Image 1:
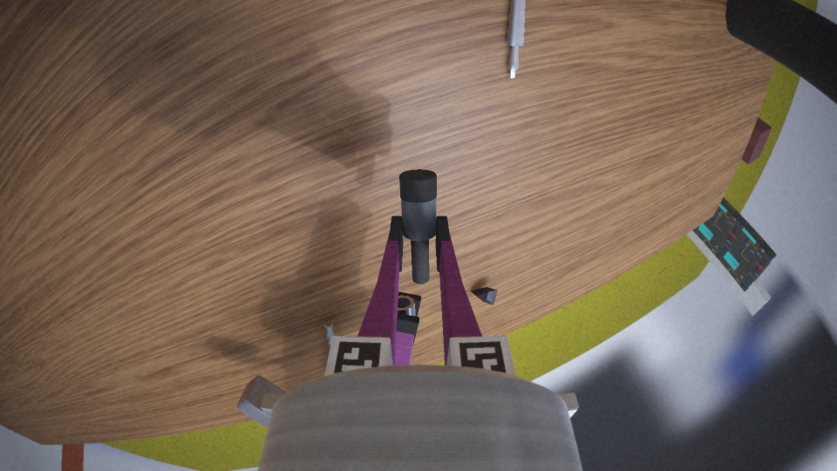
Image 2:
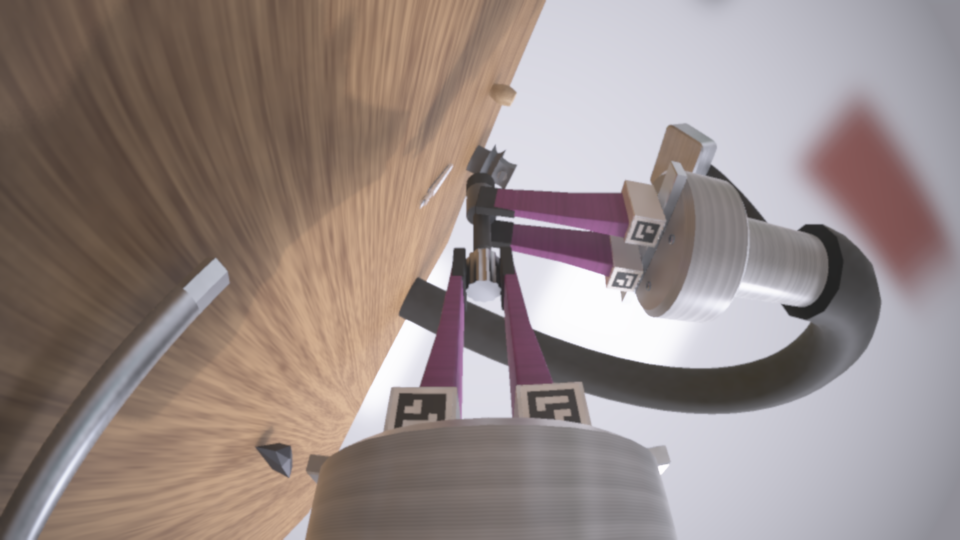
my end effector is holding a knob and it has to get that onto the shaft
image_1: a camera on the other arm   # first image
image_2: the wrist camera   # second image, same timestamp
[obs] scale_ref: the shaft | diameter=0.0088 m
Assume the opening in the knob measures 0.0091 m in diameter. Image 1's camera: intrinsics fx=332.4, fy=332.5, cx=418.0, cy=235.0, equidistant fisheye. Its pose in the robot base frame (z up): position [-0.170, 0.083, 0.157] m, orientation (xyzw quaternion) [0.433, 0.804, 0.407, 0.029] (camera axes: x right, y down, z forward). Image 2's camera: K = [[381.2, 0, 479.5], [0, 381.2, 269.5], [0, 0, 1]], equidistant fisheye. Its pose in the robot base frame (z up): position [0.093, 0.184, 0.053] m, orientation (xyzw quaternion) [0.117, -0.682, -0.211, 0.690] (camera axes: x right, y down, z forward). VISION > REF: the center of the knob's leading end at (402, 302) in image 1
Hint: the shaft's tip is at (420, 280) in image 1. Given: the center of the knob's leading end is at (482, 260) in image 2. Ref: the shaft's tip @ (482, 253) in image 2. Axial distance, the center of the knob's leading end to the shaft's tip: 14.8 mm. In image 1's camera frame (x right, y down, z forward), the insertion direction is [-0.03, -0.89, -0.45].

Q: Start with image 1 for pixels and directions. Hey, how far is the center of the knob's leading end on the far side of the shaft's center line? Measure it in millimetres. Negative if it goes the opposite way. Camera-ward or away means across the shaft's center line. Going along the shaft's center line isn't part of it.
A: +1.1

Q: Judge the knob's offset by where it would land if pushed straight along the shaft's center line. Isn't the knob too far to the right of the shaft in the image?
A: No

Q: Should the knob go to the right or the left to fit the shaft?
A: It should go to the right.

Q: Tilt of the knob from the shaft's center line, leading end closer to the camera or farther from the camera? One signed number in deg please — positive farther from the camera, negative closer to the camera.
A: 0

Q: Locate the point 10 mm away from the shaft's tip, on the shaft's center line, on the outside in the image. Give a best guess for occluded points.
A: (421, 296)

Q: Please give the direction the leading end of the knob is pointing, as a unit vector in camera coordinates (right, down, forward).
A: [-0.03, -0.89, -0.45]

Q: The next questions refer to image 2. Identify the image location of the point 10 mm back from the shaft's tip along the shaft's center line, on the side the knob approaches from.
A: (482, 268)

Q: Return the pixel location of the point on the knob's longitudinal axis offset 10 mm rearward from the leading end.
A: (483, 277)

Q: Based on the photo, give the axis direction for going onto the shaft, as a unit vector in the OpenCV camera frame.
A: [-0.01, -0.74, 0.67]

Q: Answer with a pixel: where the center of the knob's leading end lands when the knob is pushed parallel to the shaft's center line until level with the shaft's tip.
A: (482, 236)

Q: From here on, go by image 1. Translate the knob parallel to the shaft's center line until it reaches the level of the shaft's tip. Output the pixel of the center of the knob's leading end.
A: (400, 280)
